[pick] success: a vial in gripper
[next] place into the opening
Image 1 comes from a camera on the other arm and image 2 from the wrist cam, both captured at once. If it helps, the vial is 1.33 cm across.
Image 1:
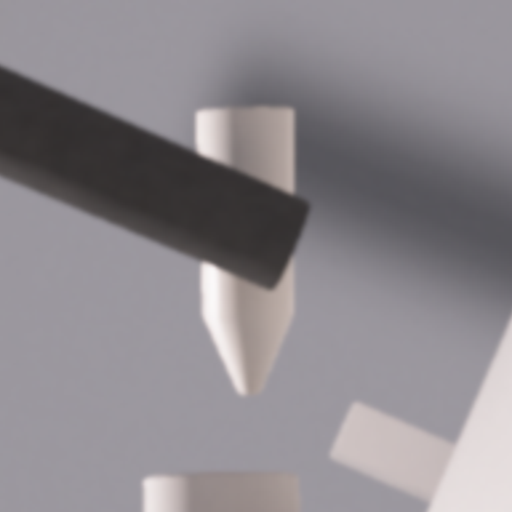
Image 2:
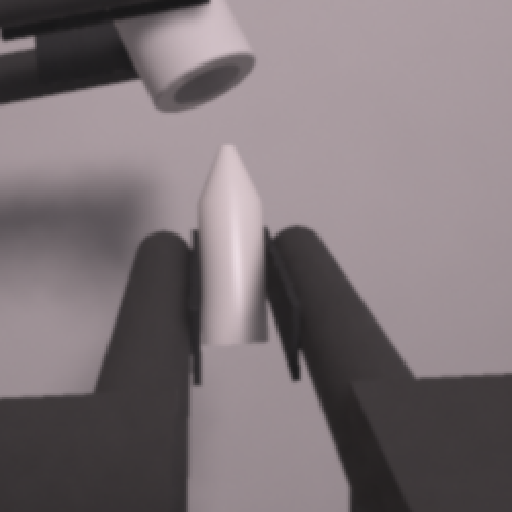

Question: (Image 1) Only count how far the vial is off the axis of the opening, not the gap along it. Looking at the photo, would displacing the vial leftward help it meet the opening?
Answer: Yes

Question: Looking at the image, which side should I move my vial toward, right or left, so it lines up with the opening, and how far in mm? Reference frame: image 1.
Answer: Left, 4.8 mm

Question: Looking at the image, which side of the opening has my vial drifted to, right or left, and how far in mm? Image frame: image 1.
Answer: Right, 4.8 mm

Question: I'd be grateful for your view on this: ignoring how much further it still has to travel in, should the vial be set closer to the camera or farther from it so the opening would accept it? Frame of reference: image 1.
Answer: farther

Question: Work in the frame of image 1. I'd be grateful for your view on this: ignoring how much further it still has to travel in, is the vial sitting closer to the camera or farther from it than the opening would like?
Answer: closer

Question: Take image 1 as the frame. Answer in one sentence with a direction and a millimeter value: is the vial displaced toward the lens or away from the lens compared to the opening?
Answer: It is displaced 1.3 mm toward the lens.

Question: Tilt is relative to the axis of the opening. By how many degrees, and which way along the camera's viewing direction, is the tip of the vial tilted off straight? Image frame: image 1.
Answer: 23.4° away from the camera

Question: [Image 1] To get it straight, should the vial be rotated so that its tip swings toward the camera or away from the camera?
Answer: Toward the camera
